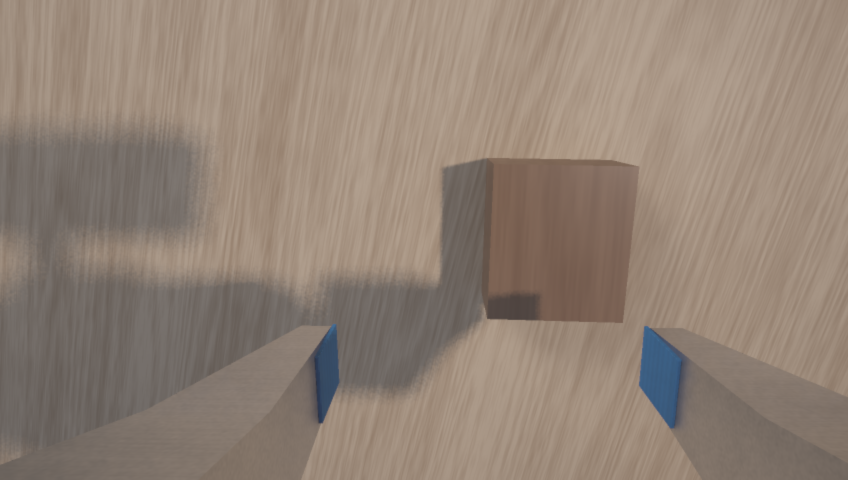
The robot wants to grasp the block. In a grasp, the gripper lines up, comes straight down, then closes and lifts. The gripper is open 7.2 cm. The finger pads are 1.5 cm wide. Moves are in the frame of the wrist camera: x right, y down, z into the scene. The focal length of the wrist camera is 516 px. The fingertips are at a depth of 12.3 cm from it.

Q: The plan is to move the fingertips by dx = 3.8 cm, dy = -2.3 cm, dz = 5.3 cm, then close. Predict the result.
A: It's held firmly, and lifts cleanly.

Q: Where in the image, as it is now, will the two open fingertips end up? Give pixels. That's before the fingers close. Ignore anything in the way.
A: (474, 254) and (688, 254)

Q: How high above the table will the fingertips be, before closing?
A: 1.1 cm

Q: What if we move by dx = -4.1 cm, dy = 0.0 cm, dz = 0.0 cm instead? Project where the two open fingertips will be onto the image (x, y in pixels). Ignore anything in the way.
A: (167, 353) and (466, 356)

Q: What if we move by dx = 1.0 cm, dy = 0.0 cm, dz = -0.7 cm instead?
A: (376, 360) and (698, 362)
